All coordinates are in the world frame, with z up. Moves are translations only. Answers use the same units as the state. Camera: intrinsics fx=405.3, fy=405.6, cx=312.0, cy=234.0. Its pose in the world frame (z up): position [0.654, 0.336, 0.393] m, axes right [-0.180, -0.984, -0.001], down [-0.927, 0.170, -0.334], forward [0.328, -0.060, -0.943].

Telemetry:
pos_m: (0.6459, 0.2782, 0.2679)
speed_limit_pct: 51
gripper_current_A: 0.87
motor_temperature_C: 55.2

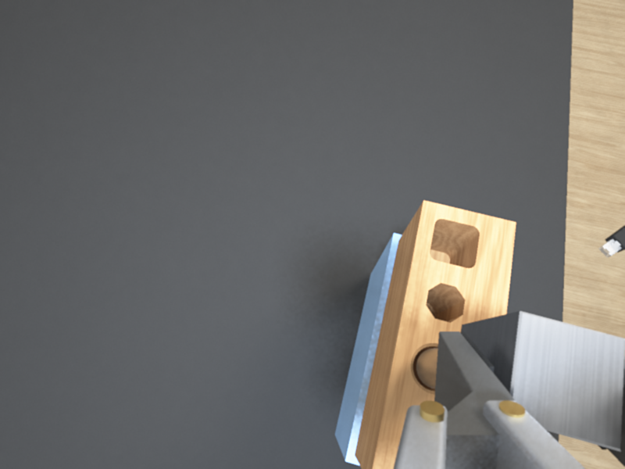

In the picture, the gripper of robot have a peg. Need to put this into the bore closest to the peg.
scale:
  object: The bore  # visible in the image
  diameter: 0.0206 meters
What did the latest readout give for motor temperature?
55.2 C

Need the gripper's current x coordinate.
0.6459 m

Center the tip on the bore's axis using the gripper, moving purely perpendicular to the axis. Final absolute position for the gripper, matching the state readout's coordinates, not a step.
(0.6460, 0.2782, 0.2679)
